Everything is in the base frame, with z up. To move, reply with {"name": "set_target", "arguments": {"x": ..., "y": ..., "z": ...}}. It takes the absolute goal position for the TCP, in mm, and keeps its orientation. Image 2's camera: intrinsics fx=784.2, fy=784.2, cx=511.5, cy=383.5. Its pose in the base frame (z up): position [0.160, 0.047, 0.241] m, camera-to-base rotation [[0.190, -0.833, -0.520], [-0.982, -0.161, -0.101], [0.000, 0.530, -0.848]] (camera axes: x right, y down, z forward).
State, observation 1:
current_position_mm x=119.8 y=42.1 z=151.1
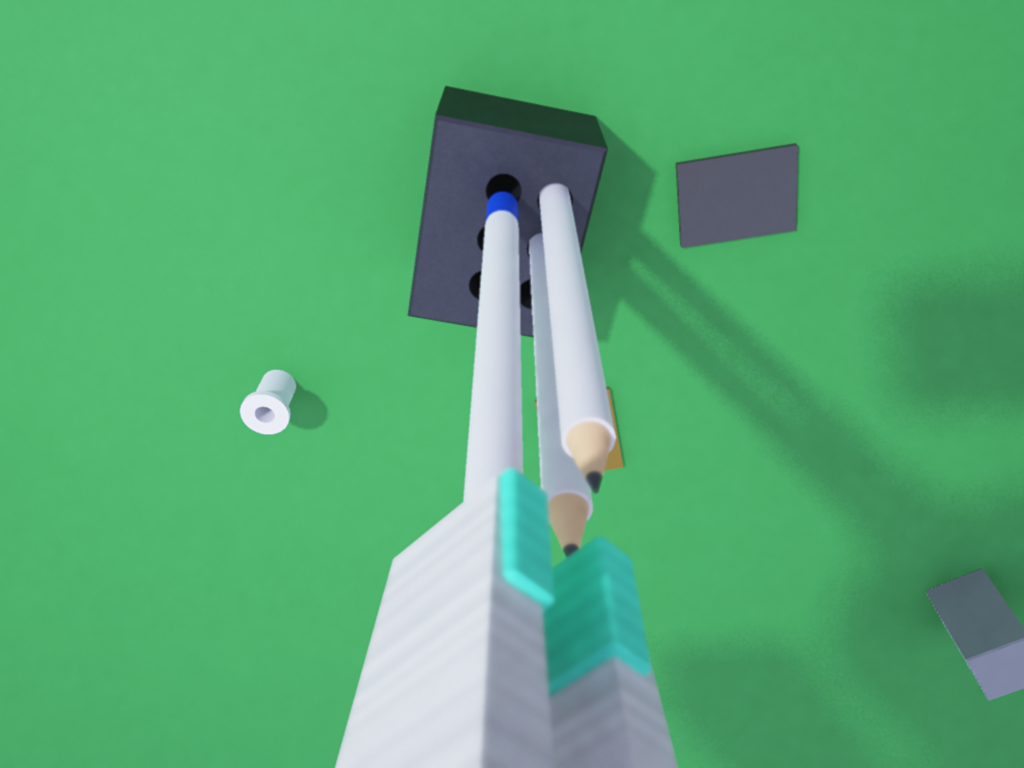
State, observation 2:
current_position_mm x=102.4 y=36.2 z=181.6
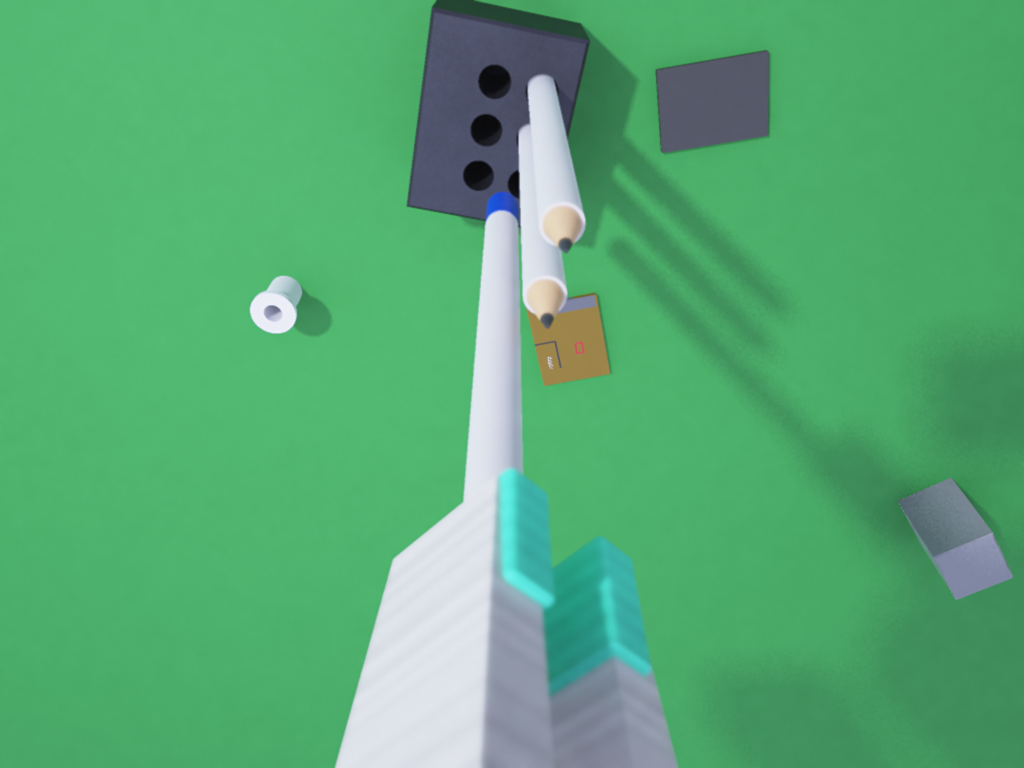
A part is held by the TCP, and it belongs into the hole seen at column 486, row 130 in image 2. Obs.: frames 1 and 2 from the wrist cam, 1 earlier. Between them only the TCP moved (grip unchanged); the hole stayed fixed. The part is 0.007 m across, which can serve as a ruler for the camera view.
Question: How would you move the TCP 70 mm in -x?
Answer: {"name": "set_target", "arguments": {"x": 32.4, "y": 36.2, "z": 181.6}}

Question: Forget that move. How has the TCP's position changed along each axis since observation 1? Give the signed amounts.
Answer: x=-17.4 y=-5.9 z=30.5

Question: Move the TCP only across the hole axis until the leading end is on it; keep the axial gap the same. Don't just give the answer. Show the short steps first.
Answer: Now at x=102.4 y=36.2 z=181.6
Move by x=7.7 y=6.1 z=0.0
x: 102.4 + 7.7 = 110.1
y: 36.2 + 6.1 = 42.3
z: 181.6 + 0.0 = 181.6
Answer: {"name": "set_target", "arguments": {"x": 110.1, "y": 42.3, "z": 181.6}}
